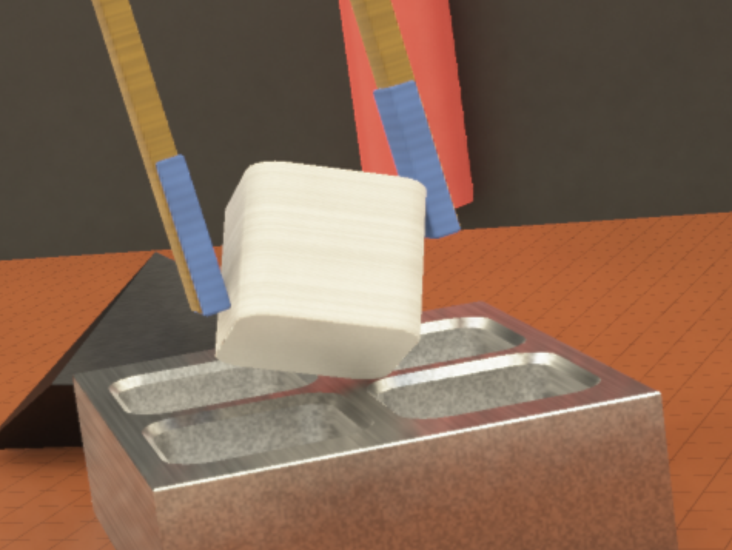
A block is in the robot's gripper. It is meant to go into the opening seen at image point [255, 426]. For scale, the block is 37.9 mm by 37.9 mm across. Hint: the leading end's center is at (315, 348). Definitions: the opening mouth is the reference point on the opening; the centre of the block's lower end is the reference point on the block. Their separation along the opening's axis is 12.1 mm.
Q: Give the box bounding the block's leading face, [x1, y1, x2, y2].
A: [209, 311, 427, 382]

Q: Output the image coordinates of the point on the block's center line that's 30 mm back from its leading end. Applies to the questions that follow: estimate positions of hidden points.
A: (323, 212)

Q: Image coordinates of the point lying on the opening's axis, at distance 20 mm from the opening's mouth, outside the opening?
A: (241, 330)

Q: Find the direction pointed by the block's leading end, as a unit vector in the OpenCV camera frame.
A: [-0.04, 0.94, -0.33]

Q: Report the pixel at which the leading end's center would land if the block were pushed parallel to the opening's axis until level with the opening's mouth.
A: (323, 405)

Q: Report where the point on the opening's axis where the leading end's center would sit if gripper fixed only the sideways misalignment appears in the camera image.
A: (247, 368)

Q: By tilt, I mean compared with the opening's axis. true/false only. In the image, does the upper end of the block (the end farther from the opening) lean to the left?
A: false

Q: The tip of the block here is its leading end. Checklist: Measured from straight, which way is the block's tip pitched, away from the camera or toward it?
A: The tip is pitched 29° toward the camera.

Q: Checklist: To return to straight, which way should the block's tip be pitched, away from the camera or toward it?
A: The tip should be pitched 29° away from the camera.

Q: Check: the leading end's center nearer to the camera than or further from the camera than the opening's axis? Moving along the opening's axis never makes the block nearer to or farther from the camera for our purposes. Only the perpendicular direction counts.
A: further

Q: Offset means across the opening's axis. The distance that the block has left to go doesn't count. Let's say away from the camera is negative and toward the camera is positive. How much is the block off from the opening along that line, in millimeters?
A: -10.3 mm

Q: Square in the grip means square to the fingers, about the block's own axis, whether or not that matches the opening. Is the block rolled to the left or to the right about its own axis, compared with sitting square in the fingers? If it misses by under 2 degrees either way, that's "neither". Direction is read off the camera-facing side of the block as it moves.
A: right

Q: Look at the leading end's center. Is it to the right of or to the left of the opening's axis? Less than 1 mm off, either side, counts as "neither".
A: right

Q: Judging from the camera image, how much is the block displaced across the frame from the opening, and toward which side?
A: 14.4 mm toward the right

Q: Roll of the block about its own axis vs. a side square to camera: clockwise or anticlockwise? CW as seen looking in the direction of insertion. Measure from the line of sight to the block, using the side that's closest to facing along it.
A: anticlockwise
